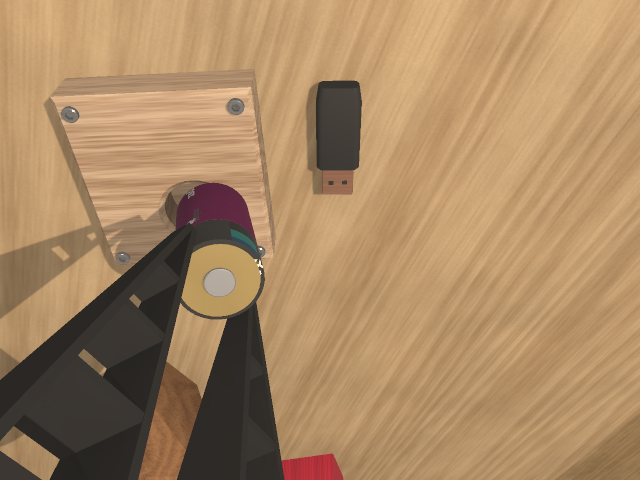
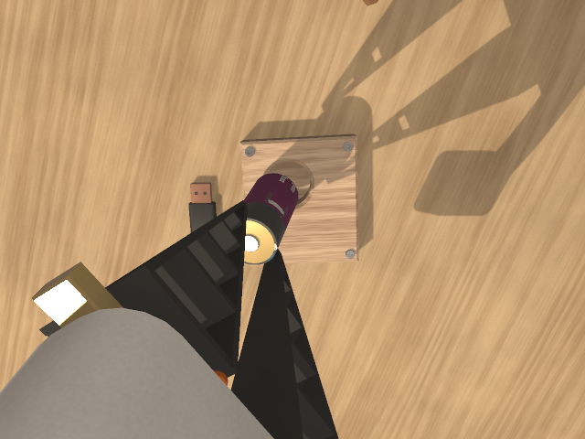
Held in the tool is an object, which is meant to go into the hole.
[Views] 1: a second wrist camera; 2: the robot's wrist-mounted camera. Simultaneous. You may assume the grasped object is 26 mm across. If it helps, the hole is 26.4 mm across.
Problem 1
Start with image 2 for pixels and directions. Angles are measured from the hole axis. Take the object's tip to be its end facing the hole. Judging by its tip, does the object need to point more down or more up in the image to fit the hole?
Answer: down

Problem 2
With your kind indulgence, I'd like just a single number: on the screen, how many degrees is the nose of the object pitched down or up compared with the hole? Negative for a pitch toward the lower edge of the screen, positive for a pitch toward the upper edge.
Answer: +15°

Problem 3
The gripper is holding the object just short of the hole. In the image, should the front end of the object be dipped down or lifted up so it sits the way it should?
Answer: down

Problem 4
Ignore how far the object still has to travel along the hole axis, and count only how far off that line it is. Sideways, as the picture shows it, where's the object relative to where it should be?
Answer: Too far left

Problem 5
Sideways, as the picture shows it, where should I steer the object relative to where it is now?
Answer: Further right

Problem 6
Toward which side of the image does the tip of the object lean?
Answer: Right

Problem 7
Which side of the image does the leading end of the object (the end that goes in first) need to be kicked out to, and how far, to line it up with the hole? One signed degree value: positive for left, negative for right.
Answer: 11°

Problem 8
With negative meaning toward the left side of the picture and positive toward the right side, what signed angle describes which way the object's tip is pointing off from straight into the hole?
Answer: +11°

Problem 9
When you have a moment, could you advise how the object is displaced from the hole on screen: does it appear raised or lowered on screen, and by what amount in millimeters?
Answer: Lowered, 4.1 mm

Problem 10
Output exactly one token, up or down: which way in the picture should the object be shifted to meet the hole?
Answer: up

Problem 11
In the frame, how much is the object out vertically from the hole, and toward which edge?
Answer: 4.1 mm, toward the bottom edge
